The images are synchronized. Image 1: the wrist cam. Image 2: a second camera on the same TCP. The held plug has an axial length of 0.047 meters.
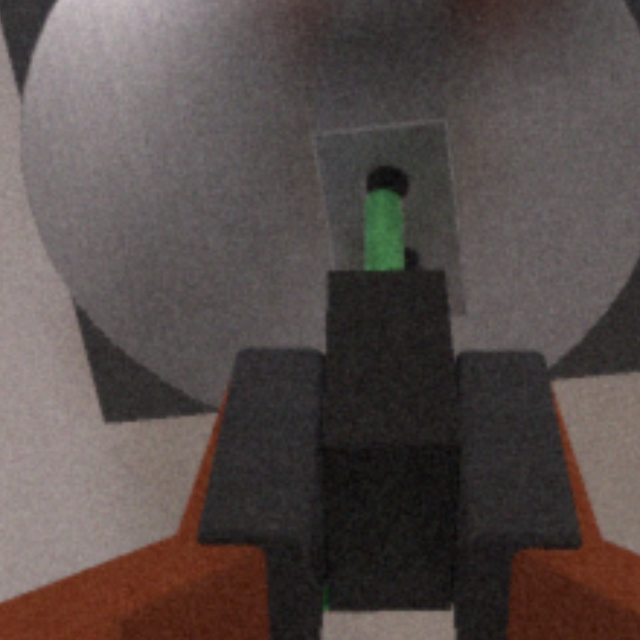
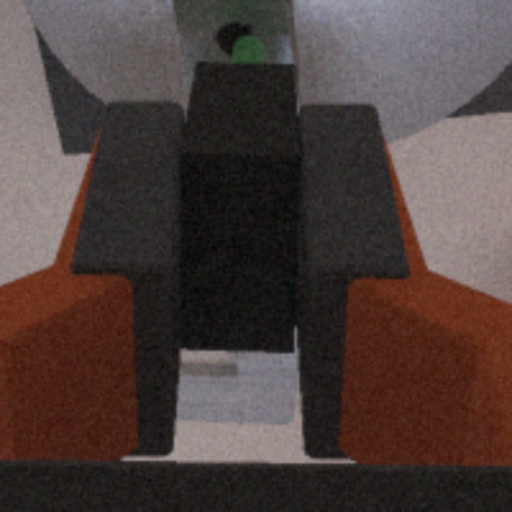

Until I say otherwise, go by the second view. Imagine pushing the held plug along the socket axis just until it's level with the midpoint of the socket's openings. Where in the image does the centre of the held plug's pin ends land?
(248, 74)

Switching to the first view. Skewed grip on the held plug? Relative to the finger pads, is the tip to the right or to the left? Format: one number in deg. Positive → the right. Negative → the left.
-1.6

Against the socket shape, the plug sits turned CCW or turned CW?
CW

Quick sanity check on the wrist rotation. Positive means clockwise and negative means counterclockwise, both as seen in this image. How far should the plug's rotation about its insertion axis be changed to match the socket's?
-7.4°

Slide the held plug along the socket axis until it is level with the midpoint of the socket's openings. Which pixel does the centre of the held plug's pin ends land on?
(383, 228)

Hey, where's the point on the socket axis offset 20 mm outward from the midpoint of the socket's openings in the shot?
(392, 307)

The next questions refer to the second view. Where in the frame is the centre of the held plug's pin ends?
(248, 86)

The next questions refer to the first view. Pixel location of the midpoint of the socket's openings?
(393, 228)

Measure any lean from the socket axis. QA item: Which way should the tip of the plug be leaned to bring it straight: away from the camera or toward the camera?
The tip should be leaned 9.3° away from the camera.

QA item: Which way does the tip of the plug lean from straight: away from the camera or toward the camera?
The tip leans 9.3° toward the camera.

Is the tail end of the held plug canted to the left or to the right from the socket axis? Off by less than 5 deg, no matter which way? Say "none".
none

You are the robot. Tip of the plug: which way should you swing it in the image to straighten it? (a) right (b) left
a

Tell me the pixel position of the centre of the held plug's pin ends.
(382, 241)

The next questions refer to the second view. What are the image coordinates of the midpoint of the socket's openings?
(239, 74)

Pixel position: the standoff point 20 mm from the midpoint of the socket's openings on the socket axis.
(239, 152)

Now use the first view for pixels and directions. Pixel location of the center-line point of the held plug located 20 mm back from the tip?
(385, 346)

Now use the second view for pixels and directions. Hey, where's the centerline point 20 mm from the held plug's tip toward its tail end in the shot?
(244, 145)
